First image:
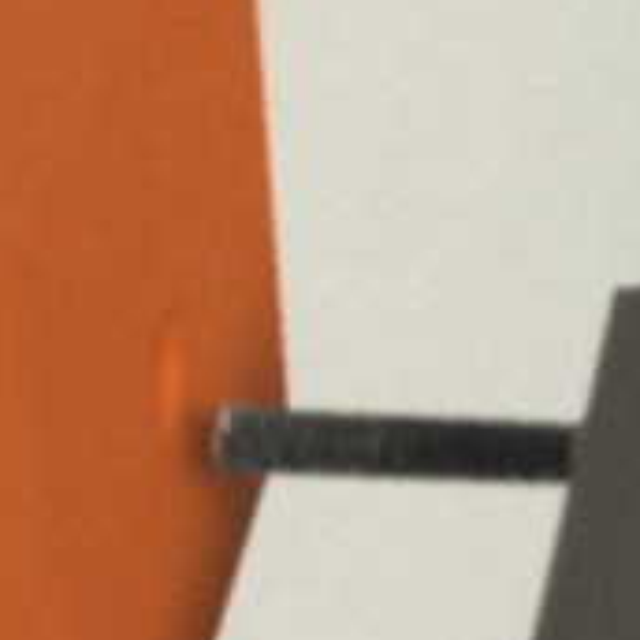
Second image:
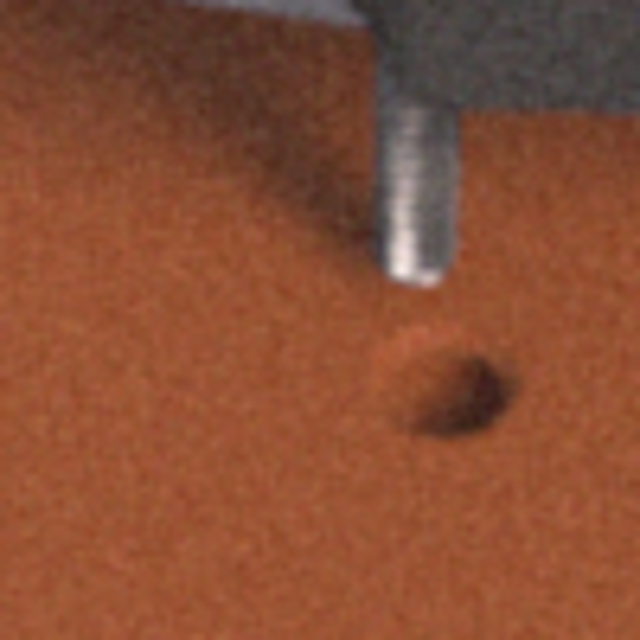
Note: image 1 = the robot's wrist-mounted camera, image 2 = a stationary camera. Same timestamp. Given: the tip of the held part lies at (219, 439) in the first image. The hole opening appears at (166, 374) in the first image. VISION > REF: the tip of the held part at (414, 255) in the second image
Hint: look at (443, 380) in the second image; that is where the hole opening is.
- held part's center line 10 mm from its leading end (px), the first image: (466, 449)
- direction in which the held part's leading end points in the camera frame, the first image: [-1.00, -0.04, 0.01]
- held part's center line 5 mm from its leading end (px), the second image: (416, 153)
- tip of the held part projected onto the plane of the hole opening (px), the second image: (414, 282)
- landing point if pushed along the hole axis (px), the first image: (185, 437)
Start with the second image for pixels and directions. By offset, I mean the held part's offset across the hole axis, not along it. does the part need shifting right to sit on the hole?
yes
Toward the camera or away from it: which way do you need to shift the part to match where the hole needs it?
Toward
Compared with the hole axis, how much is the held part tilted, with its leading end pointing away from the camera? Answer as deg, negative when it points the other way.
0
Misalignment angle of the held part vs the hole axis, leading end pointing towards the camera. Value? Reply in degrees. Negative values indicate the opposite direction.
0
